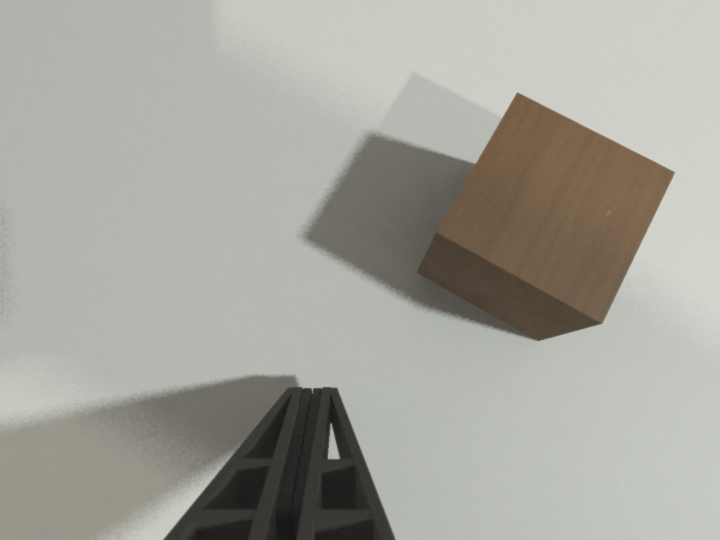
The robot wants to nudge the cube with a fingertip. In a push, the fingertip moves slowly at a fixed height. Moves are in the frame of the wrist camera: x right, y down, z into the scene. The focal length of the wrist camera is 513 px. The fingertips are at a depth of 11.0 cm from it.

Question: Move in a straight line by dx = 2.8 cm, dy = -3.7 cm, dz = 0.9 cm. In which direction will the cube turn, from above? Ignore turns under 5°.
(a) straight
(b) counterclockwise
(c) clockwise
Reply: c

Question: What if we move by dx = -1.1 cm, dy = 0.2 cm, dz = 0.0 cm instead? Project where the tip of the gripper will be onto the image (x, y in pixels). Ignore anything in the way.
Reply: (260, 408)

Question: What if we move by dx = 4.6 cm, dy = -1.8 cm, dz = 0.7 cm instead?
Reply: (515, 315)

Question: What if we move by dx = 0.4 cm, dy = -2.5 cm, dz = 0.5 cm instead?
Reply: (330, 285)

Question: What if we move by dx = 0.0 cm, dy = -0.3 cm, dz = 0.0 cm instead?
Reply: (312, 386)
